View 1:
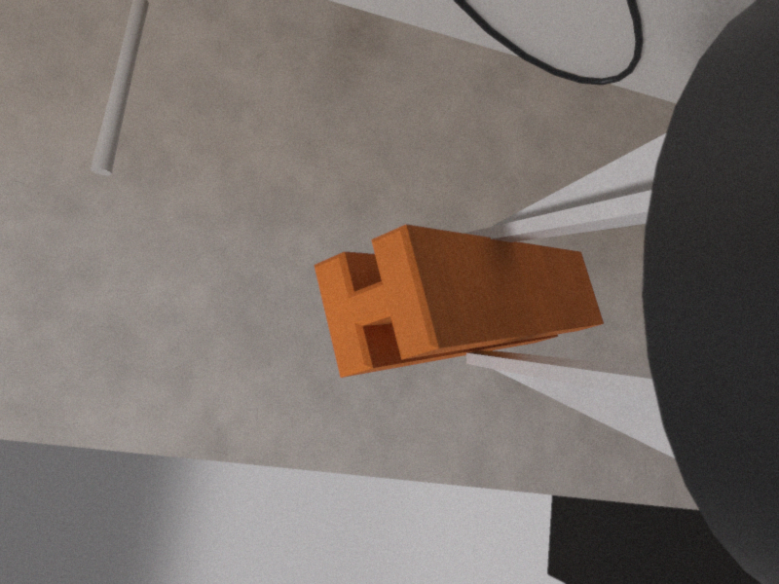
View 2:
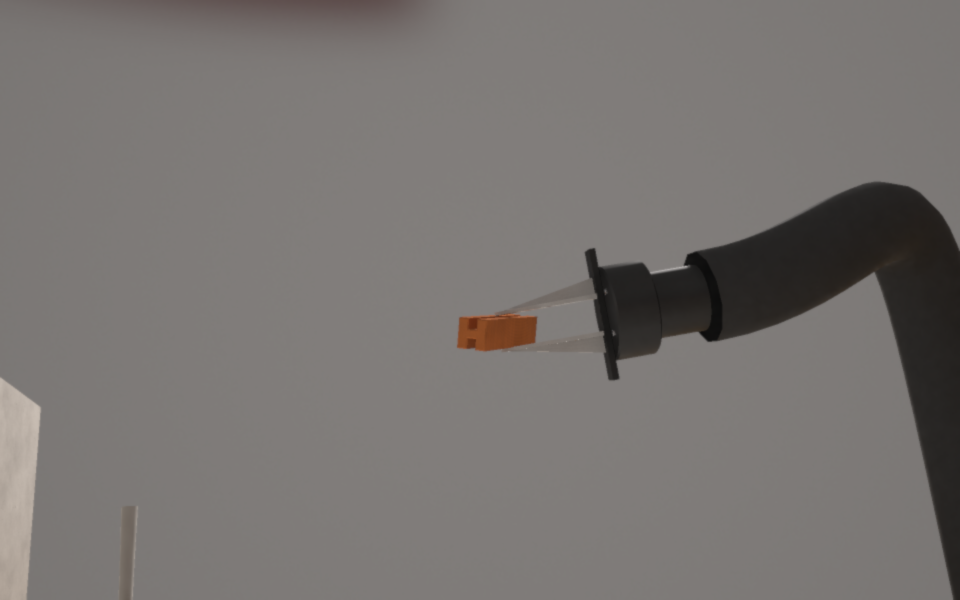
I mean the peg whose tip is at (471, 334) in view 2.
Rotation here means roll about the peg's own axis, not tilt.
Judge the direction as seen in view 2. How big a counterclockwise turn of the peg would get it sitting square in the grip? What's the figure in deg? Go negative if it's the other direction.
16
